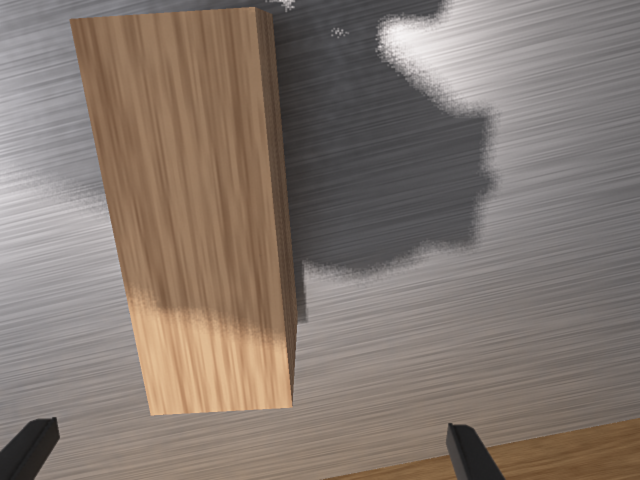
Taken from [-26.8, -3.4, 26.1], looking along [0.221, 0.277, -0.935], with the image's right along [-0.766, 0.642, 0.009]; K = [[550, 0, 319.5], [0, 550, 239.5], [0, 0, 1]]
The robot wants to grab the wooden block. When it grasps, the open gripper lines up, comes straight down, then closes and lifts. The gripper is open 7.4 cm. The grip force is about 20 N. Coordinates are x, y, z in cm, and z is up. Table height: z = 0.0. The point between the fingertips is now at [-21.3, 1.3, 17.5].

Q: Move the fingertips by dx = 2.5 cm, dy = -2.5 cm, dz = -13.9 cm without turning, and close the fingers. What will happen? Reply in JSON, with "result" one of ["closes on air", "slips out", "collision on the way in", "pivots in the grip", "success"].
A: {"result": "success"}
